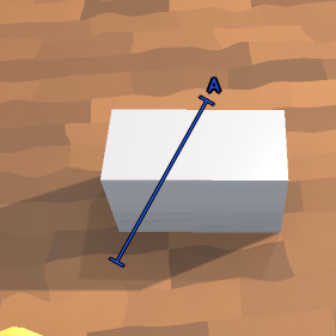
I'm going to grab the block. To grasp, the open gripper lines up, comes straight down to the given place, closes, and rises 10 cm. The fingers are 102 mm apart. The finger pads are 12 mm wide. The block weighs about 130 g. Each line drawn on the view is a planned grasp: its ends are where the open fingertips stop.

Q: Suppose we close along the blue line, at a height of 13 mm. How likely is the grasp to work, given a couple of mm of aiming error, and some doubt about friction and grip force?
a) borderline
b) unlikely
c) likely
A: c
